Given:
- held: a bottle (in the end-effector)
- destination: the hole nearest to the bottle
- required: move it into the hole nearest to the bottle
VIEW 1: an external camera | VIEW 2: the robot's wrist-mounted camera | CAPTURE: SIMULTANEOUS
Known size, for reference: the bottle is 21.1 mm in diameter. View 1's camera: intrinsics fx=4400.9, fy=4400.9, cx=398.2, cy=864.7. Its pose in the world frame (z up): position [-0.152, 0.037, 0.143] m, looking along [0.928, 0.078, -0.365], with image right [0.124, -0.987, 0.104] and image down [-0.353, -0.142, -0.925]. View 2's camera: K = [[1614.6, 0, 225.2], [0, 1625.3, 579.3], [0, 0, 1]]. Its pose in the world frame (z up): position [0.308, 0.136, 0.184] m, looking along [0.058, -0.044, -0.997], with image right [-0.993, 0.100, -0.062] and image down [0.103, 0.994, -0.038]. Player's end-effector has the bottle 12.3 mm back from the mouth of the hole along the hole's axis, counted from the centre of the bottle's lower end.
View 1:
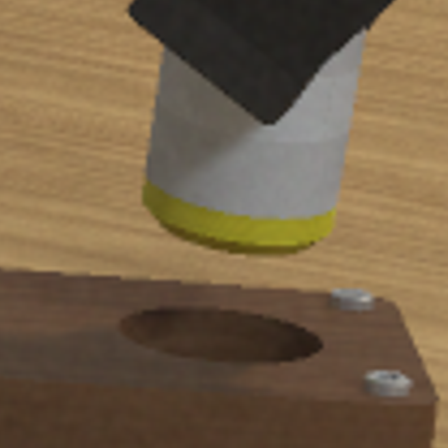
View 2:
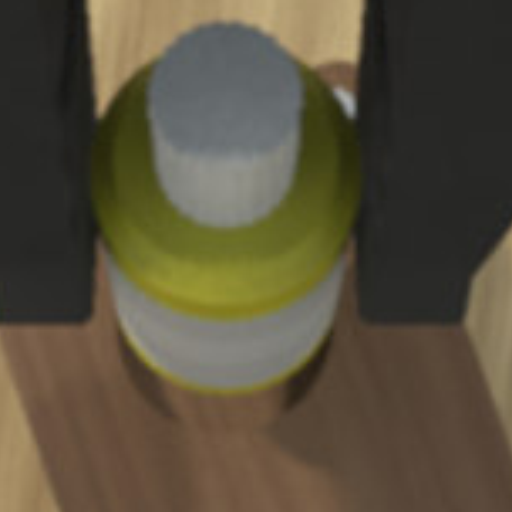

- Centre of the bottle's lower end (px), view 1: [234, 228]
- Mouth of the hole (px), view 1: [220, 335]
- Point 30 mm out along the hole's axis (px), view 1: [245, 65]
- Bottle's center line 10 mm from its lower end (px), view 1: [248, 141]
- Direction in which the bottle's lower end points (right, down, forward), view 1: [-0.17, 0.89, 0.43]
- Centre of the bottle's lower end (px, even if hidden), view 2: [225, 291]
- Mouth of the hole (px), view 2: [223, 324]
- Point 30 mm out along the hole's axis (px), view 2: [201, 255]
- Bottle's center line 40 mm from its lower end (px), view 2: [225, 126]
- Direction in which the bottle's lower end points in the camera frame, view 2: [0.00, 0.12, 0.99]
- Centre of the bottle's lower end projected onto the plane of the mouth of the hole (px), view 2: [233, 317]
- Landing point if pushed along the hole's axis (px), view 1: [224, 338]

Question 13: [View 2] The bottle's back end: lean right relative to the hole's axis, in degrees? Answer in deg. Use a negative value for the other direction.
3.5

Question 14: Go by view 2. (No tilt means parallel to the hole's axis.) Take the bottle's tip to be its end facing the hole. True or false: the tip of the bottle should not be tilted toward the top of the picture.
False

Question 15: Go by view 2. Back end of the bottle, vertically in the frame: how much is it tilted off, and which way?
4.6°, up
